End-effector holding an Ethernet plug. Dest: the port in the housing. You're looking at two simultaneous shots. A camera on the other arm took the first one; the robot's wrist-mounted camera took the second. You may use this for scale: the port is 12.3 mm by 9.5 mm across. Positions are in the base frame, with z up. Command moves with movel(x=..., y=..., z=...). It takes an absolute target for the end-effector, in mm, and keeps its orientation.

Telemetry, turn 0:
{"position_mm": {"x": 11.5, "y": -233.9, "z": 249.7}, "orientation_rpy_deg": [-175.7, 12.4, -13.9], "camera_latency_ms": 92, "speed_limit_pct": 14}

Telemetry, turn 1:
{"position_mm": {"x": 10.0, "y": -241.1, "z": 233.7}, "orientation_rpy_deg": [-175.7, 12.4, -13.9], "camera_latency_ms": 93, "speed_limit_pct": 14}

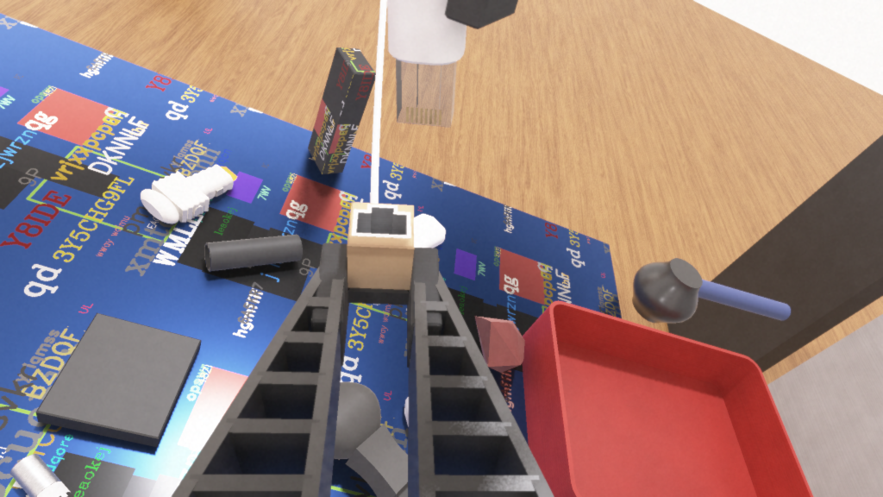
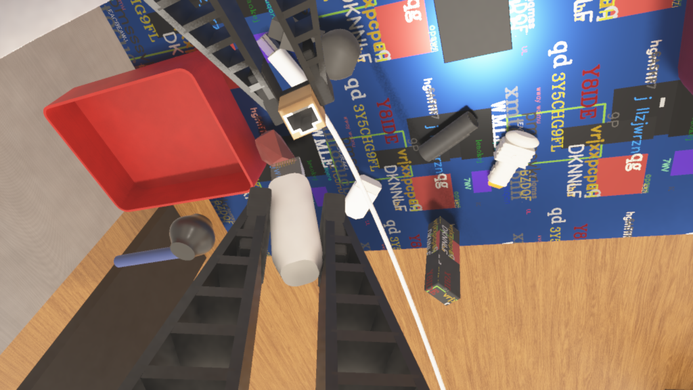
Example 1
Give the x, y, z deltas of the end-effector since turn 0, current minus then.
{"x": -1.5, "y": -7.2, "z": -16.0}
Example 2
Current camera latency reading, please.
93 ms
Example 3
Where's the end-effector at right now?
{"x": 10.0, "y": -241.1, "z": 233.7}
